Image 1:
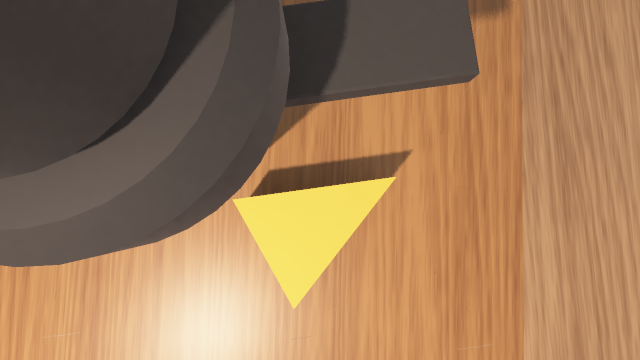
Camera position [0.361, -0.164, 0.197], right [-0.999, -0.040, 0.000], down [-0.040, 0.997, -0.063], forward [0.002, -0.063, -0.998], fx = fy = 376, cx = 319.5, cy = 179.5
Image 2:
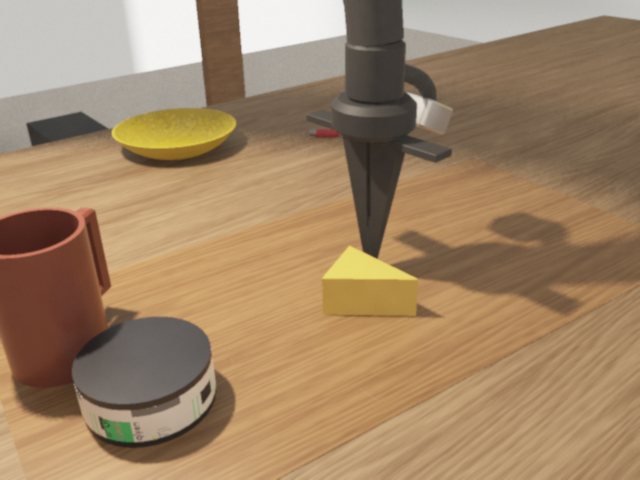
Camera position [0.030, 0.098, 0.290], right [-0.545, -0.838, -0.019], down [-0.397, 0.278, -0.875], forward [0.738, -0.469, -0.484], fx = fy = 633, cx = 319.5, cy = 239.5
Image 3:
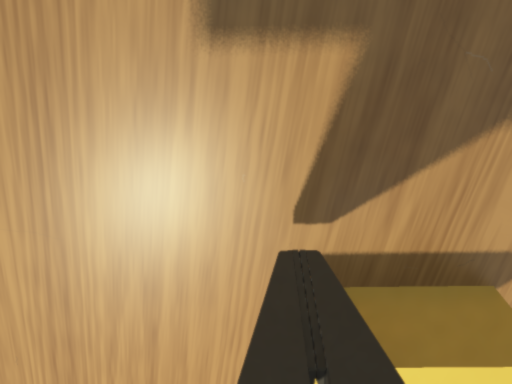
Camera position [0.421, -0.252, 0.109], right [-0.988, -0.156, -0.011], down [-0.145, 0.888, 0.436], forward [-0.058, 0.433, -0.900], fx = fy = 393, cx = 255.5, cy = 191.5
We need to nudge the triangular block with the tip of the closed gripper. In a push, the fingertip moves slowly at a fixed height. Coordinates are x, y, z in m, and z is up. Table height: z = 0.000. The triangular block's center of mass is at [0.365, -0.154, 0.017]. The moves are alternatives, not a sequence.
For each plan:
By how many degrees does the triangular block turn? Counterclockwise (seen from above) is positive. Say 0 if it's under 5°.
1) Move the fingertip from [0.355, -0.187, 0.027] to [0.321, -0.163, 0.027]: -22
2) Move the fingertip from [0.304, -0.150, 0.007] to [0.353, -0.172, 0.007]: 39
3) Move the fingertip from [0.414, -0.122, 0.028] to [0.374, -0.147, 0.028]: 0
